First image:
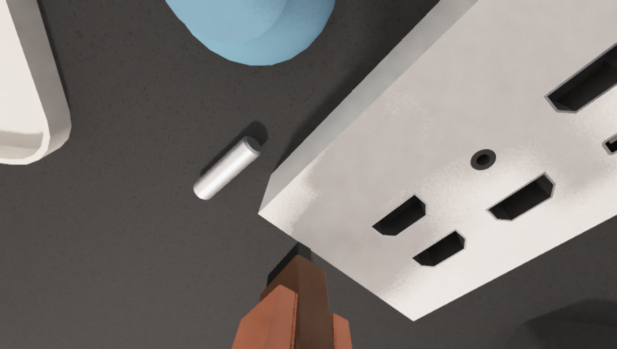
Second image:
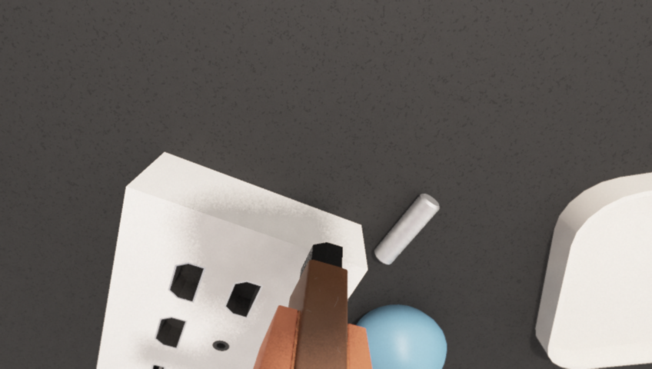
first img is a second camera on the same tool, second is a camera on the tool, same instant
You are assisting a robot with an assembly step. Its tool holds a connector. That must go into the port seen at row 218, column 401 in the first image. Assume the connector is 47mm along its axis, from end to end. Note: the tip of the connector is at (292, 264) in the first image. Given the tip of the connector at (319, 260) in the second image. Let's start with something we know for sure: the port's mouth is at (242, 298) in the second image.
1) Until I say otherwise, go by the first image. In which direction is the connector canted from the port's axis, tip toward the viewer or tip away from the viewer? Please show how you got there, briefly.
Tip at (292, 264)
10 mm back along its center line: (292, 282)
If it were straight, that would be at (289, 285)
The difference has a component of 2.2 px toward the viewer
At about 1.9 px/mm, that's 2.2 / 1.9 = 1.2 mm
Its tail end leans asin(1.2 / 10) = 7° that way, so its tip points away from the viewer
Answer: Away
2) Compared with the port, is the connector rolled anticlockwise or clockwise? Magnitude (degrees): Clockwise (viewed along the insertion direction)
4° anticlockwise
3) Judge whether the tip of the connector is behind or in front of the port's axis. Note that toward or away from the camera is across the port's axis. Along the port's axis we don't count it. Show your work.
The first image: tip at (292, 264), port at (401, 218)
The second image: tip at (319, 260), port at (242, 298)
Let g be the gap along the axis, d the offset away from the first image's camera, and s the offset to the right in the first image
s ≈ -42.1 mm
In the first image it looks 7.1 mm out along the axis: 0.65 g + 0.73 d + 0.2 s = 7.1
In the second image it looks -18.1 mm out along the axis: 0.77 g - 0.48 d + 0.43 s = -18.1
Solving: g = 8.5 mm, d = 13.7 mm
Answer: Behind
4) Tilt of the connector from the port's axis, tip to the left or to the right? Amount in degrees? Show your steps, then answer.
Tip at (292, 264)
10 mm back along its center line: (292, 282)
If it were straight, that would be at (289, 285)
The difference has a component of 2.9 px to the right
At about 2.73 px/mm, that's 2.9 / 2.73 = 1.1 mm
Its tail end leans asin(1.1 / 10) = 6° that way, so its tip points to the left
Answer: 6° left
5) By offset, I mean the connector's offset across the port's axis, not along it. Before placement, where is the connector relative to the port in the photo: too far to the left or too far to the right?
It's too far to the left.
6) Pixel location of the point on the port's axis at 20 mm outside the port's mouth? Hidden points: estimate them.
(413, 258)
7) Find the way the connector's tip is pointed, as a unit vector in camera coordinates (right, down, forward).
[-0.03, -0.40, 0.91]
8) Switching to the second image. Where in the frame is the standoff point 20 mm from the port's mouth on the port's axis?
(229, 341)
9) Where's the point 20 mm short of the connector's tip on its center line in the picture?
(314, 311)
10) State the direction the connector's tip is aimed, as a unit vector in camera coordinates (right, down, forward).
[0.06, -0.61, 0.79]
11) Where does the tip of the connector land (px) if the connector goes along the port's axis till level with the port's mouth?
(320, 244)
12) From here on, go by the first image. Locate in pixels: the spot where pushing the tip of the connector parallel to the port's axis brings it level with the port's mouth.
(295, 248)
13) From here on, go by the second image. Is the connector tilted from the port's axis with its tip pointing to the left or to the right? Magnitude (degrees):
1° right
